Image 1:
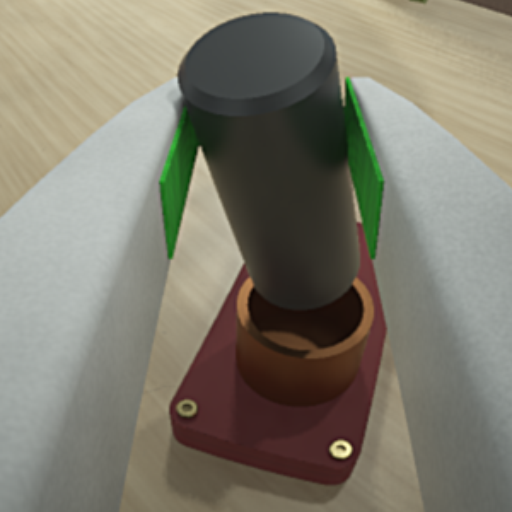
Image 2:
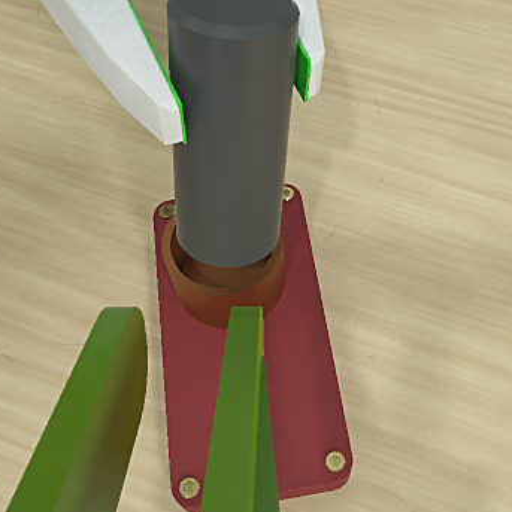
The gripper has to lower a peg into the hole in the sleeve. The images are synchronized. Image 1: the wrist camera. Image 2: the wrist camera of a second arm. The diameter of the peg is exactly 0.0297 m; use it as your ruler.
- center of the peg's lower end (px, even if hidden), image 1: (305, 265)
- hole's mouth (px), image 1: (305, 304)
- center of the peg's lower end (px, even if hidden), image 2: (228, 235)
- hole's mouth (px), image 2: (222, 240)
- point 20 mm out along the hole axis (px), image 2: (214, 206)
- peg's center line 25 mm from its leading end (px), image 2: (229, 167)
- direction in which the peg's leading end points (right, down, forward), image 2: [-0.10, 0.74, 0.67]
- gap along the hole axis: 0.0108 m
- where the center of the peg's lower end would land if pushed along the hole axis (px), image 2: (232, 252)
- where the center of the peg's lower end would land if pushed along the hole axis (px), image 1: (301, 291)
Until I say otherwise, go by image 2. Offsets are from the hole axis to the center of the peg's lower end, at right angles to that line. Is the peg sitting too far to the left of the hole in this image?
No
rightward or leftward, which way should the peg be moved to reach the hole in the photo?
leftward
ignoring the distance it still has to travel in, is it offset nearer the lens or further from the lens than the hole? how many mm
nearer the lens, 4.9 mm
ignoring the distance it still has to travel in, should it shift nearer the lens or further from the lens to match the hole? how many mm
further from the lens, 4.9 mm
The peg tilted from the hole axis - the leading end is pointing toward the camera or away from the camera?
toward
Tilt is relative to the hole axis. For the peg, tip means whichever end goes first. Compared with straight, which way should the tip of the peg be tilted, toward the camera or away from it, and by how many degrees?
Away from the camera, 15.2°
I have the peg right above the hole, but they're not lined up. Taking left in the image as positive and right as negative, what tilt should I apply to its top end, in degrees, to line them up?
9.8°
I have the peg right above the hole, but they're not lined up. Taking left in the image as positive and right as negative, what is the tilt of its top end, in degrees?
-9.8°
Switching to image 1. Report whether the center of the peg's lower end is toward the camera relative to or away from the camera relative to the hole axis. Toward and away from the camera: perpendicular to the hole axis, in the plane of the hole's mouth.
away
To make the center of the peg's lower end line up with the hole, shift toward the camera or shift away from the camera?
toward
